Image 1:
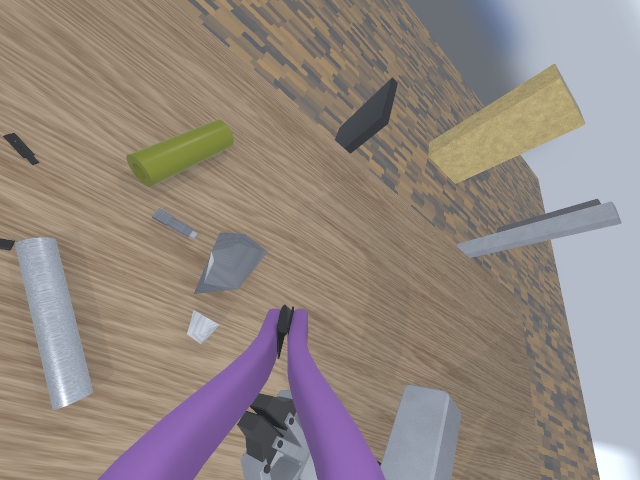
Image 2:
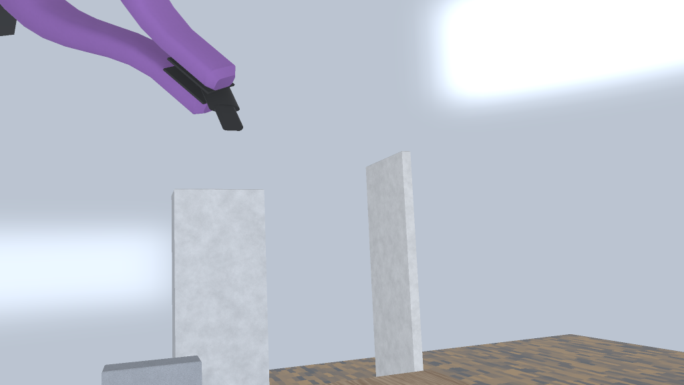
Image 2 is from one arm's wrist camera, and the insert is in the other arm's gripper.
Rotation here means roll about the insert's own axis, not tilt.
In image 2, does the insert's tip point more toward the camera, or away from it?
toward
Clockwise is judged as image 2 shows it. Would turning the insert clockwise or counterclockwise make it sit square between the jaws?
clockwise
